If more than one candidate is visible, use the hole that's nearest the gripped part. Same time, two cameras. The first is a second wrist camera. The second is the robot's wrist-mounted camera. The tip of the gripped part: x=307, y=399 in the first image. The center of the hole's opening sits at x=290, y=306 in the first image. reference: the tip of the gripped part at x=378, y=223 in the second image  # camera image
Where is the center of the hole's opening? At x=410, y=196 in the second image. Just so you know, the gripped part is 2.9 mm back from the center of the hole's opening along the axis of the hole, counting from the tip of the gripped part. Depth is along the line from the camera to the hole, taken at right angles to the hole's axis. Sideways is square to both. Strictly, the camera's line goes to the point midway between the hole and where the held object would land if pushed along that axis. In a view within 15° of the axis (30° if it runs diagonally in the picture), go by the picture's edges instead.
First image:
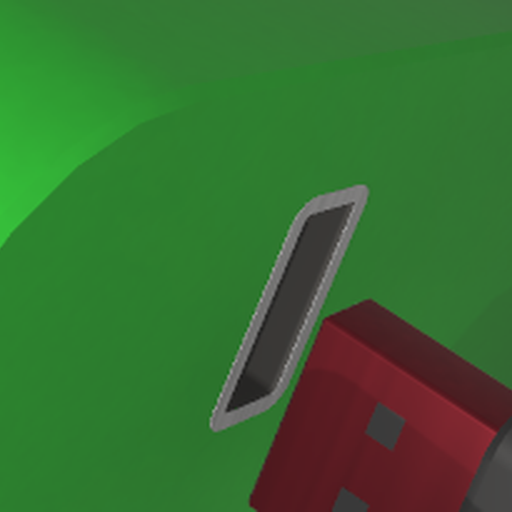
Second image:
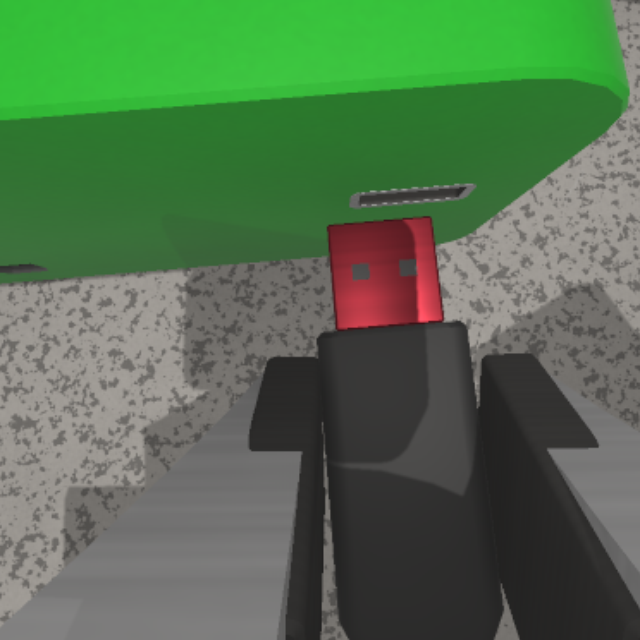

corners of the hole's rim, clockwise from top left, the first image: x=306, y=215, x=356, y=200, x=274, y=392, x=222, y=415
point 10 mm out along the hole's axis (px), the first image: x=436, y=404
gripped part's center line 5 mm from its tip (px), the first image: x=379, y=448
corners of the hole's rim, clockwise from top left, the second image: x=360, y=195, x=467, y=186, x=457, y=197, x=357, y=205
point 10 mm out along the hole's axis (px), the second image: x=420, y=280
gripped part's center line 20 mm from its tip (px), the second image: x=396, y=400
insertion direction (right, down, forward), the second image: [-0.08, -0.98, 0.20]
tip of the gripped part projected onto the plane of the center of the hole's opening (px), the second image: x=375, y=200
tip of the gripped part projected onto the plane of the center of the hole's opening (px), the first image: x=265, y=371
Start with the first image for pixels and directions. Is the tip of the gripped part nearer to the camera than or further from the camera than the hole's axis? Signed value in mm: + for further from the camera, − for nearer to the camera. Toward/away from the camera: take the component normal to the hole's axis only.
+2.3
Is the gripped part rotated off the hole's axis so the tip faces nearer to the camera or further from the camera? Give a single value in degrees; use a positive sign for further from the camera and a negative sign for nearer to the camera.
-0.7
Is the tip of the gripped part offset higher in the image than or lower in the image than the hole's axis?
lower
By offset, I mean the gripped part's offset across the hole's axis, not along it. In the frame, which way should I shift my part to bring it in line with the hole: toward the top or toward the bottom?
top
